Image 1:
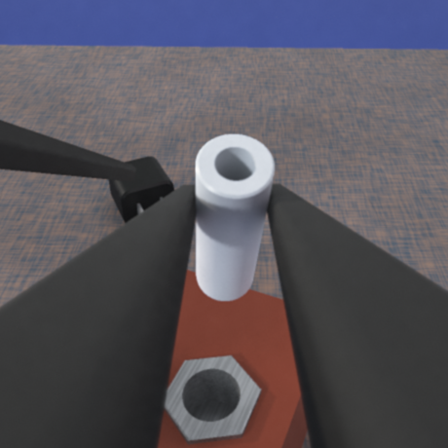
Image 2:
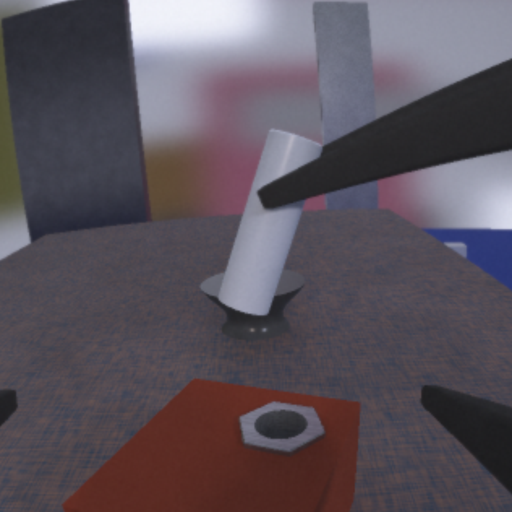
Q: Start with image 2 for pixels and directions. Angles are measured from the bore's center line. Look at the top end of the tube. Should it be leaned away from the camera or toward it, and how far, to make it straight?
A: Toward the camera, 4 degrees

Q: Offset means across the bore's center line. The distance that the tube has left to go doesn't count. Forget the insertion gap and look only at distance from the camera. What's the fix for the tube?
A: Move it toward the camera.

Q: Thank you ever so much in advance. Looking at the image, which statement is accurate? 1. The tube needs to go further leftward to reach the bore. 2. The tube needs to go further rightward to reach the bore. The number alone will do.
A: 2

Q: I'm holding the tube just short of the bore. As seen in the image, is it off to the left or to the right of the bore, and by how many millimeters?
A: To the left, 9.2 mm

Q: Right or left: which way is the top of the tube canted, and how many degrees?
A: Right, 21 degrees

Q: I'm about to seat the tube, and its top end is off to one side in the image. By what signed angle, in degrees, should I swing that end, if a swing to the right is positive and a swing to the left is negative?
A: -21°

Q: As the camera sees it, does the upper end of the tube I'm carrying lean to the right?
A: Yes
